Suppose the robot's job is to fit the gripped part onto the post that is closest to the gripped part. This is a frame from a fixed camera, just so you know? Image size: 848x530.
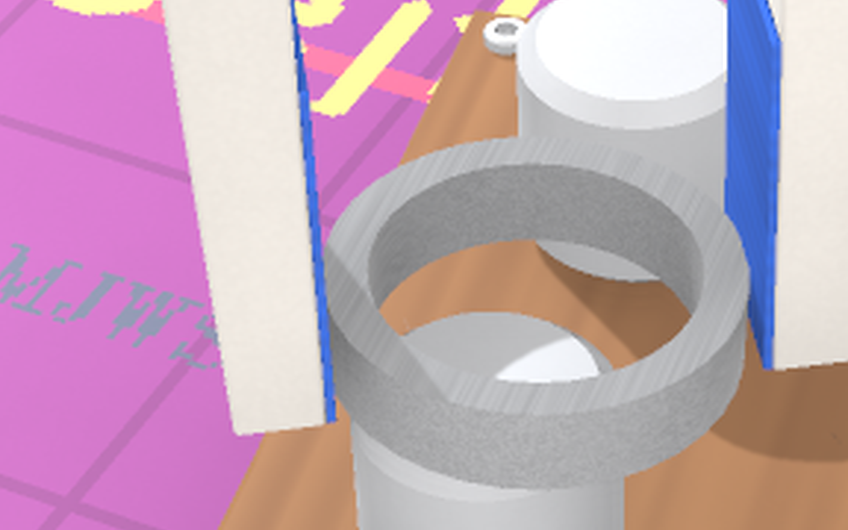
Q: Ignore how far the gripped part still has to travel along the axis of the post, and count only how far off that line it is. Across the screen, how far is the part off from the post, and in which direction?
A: 4.5 mm to the right

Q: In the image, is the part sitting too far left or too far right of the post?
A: Right

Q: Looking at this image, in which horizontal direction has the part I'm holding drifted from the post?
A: To the right.

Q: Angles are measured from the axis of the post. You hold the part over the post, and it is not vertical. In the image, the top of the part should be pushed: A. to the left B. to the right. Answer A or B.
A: A

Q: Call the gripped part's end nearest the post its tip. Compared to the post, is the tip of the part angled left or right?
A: Left.

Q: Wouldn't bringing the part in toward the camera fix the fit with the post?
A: Yes

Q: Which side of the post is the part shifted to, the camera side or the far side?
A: The far side, 4.3 mm.
